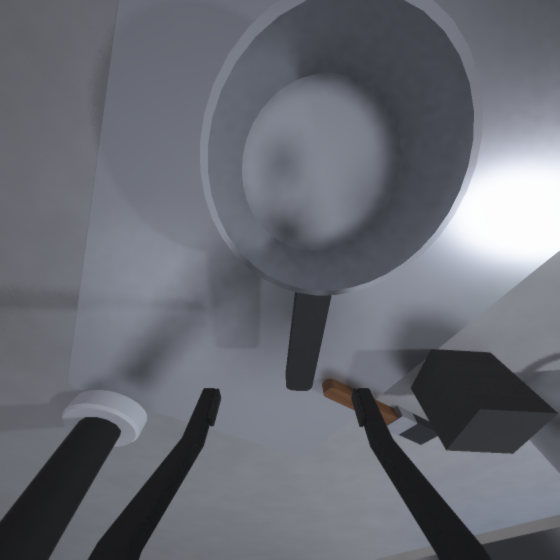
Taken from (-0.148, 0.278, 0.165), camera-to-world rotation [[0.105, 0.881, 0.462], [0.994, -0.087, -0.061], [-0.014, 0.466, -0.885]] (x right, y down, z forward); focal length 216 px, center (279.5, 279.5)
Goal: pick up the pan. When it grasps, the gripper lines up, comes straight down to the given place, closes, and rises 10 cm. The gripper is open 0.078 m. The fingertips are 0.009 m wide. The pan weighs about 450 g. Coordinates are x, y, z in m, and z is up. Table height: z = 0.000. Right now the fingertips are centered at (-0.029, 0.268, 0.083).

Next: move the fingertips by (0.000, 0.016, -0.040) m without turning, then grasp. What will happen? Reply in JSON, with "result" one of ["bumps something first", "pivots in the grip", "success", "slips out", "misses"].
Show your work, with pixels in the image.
Open fingertips: (254, 342) and (358, 341)
Their height above the table: 0.043 m
Way in: clear.
The fingers overlap it by 0.006 m from their tips.
Width at the pads: 0.022 m
Once gripped, the pads press on it about 5° from head-on.
Weight: about 450 g
Center of mass: (322, 189), 0.105 m horizontally from the middle of where it's gripped
That's more twist than the pads can resist.
Answer: {"result": "pivots in the grip"}

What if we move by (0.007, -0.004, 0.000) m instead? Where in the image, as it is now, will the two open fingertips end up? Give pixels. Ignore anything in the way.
(217, 400) and (345, 400)

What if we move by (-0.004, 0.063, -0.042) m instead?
(317, 332) and (423, 332)

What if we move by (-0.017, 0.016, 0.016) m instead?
(235, 401) and (396, 401)

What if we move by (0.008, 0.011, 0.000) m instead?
(240, 400) and (369, 400)
